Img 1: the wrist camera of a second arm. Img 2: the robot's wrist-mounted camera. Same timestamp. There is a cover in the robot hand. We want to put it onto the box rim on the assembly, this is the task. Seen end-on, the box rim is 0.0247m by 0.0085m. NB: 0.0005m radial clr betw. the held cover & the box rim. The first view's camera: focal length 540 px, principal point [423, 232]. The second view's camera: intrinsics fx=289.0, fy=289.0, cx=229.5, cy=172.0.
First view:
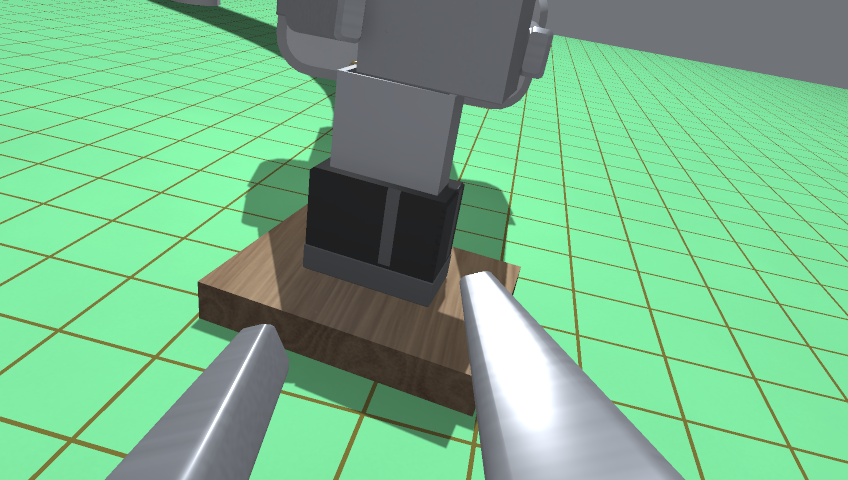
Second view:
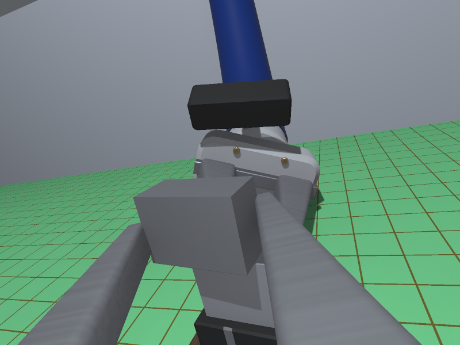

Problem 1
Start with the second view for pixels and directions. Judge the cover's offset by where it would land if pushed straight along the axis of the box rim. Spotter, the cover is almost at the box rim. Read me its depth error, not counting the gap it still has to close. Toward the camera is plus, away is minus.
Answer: -1.8 mm

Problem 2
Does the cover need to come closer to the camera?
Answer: Yes.

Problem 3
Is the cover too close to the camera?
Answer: No.

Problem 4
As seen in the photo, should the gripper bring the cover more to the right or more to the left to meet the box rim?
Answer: It should bring it more to the right.

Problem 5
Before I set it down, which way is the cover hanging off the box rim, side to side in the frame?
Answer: Left

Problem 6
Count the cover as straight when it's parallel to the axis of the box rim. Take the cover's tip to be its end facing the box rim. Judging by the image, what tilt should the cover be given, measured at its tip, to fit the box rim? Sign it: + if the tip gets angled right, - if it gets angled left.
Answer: 2°

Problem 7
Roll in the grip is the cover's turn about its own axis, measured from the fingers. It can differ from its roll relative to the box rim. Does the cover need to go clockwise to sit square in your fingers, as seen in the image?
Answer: No

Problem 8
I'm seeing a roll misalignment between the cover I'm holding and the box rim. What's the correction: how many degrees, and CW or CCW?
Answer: 2° CCW

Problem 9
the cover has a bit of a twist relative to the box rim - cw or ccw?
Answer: cw
